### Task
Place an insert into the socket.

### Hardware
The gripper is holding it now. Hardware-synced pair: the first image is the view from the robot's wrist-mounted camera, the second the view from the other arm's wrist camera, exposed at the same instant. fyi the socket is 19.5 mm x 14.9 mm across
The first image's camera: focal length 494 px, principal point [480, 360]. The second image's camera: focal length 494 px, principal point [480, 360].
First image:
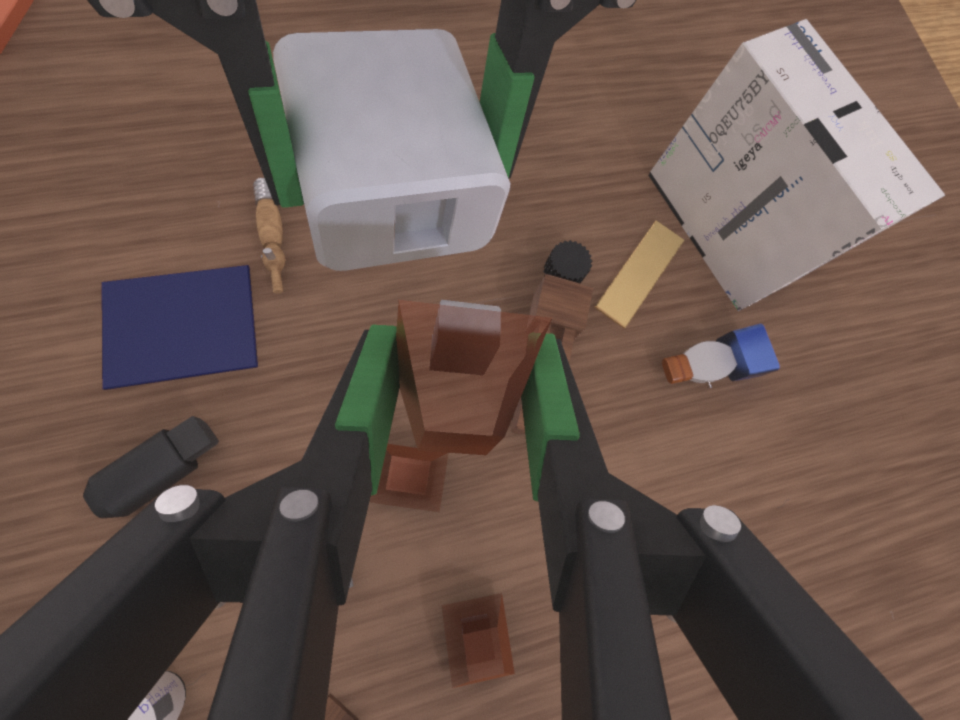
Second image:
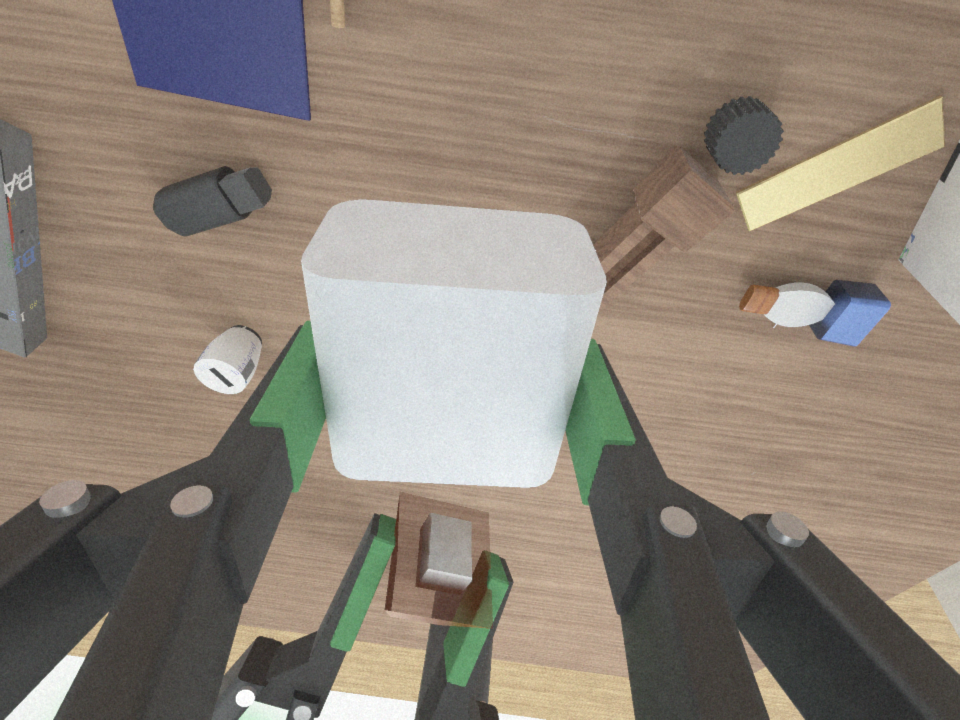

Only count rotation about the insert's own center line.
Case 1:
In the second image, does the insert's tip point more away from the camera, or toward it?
toward

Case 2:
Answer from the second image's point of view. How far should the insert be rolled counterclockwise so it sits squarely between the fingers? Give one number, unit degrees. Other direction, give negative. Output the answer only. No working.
-8

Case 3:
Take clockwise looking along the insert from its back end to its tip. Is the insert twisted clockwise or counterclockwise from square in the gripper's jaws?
clockwise

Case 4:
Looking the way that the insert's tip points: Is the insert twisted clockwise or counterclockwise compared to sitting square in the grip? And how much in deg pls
clockwise, 8°
